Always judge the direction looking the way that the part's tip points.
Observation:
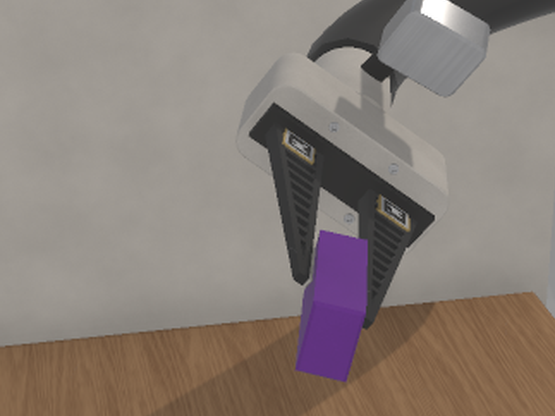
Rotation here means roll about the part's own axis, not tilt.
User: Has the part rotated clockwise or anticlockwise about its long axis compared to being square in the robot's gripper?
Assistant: clockwise

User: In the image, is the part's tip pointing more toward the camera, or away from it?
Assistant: toward
